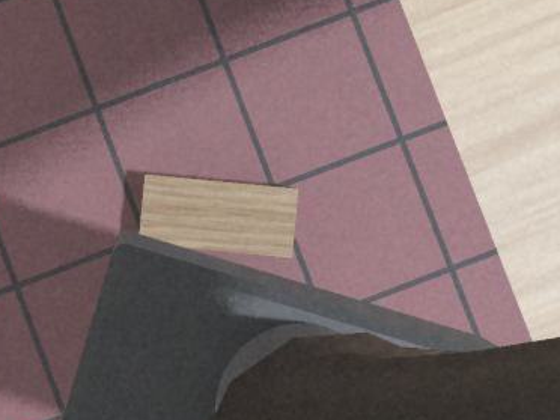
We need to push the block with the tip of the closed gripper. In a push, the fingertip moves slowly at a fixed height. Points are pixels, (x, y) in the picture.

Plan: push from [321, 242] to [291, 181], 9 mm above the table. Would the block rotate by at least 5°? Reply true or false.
true
